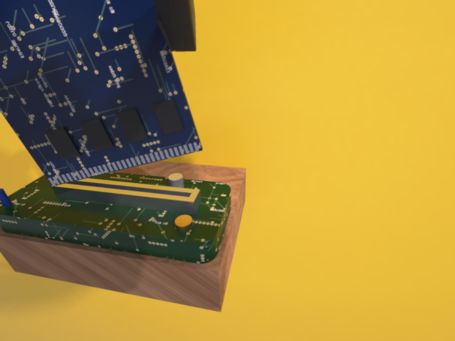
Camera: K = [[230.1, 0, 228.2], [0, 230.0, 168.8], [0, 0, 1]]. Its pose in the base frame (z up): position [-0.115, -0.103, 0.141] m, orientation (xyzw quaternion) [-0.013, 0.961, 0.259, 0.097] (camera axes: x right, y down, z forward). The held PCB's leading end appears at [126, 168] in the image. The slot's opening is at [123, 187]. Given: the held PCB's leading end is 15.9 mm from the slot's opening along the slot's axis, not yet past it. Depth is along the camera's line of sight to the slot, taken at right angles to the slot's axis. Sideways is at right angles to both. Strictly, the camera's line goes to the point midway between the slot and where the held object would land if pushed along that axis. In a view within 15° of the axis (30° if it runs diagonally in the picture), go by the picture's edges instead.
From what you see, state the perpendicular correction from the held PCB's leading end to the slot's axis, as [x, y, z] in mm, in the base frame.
[10.1, -0.1, -7.4]
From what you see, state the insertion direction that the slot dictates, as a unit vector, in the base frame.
[0.01, 1.00, 0.00]
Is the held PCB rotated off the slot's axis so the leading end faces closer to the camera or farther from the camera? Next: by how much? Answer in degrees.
9° closer
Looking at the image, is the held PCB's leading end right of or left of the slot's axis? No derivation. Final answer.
right
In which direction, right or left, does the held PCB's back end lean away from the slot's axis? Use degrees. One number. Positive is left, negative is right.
10
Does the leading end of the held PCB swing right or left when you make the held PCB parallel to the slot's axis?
left
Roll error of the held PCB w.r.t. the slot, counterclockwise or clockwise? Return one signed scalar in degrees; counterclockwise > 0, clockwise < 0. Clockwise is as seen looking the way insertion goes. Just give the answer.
13
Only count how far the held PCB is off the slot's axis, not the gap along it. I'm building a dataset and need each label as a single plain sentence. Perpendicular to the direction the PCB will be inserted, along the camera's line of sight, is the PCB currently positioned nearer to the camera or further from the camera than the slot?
It is positioned nearer to the camera.
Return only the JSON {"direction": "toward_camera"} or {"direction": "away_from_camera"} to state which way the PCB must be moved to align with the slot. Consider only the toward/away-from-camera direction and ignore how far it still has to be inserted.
{"direction": "away_from_camera"}
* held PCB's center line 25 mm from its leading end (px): [95, 108]
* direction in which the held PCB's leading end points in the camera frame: [0.24, 0.86, 0.44]
